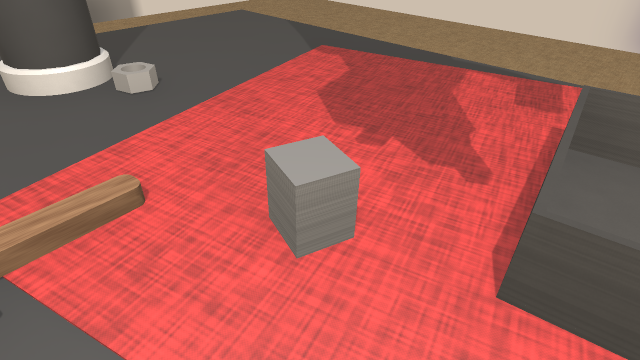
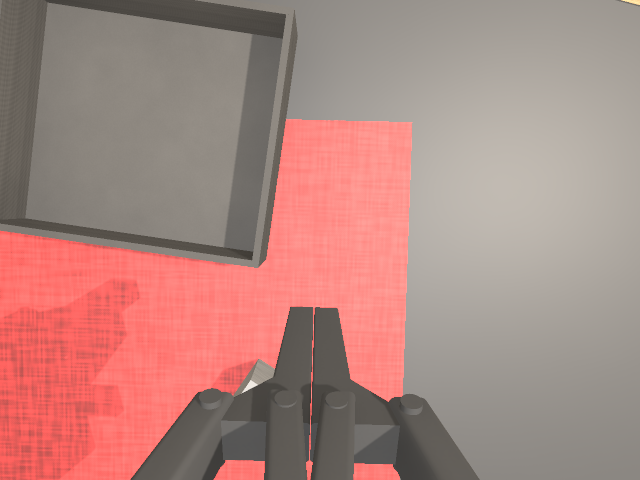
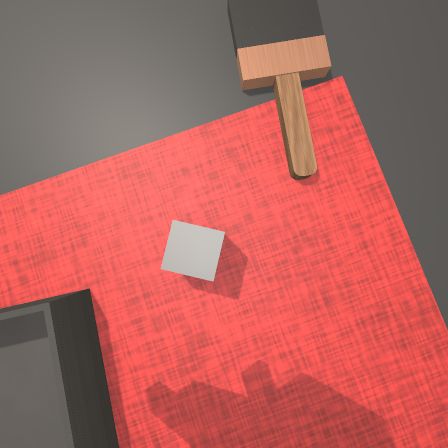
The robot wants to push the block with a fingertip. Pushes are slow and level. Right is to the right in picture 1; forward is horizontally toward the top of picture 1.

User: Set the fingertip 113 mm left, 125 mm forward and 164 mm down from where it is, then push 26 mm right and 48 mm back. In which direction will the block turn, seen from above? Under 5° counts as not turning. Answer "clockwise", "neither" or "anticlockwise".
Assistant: anticlockwise
